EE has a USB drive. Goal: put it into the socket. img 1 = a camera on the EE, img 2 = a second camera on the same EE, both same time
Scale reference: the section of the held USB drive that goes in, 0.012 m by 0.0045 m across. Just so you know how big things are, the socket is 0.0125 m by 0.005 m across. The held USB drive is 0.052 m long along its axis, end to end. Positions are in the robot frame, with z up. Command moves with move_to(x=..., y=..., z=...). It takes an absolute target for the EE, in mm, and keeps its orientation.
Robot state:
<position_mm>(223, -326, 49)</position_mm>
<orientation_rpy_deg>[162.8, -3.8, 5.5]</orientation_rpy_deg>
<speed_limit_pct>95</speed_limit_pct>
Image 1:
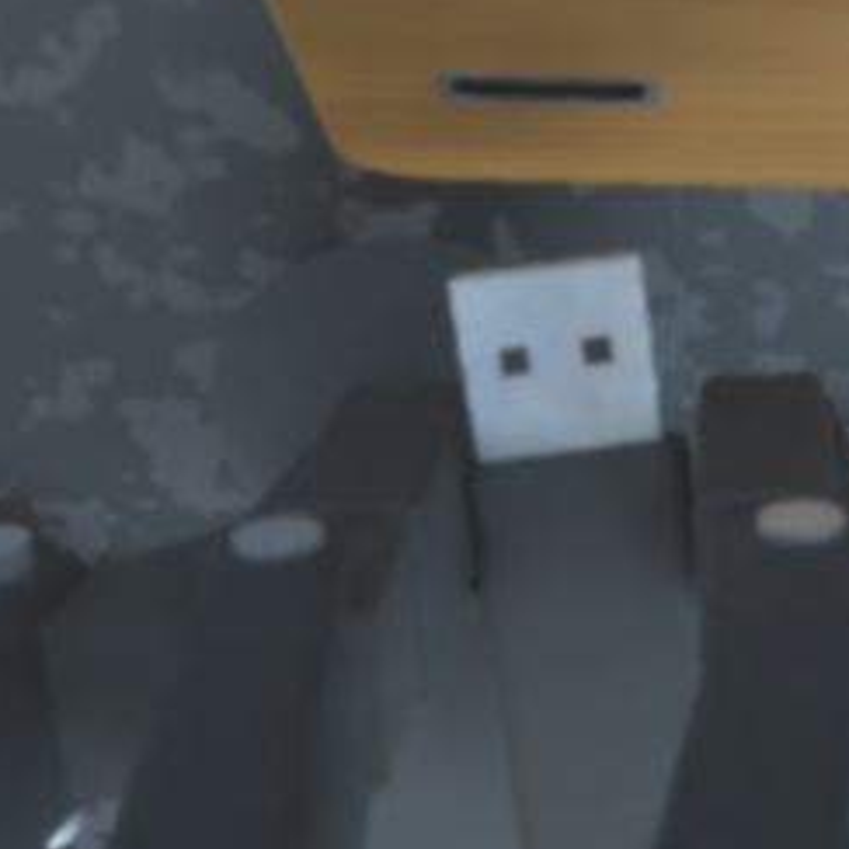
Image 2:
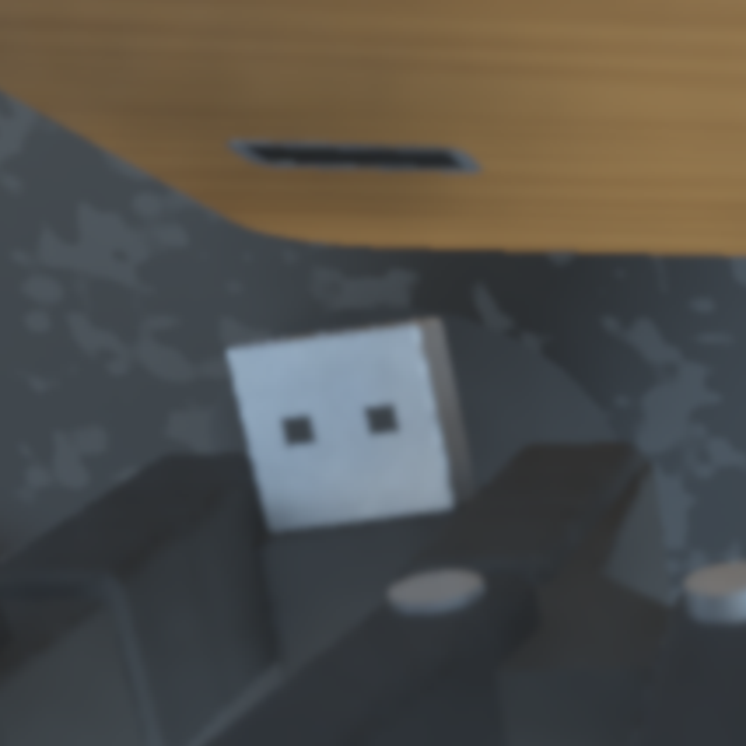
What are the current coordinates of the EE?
(223, -326, 49)
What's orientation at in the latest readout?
[162.8, -3.8, 5.5]
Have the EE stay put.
move_to(x=223, y=-326, z=49)
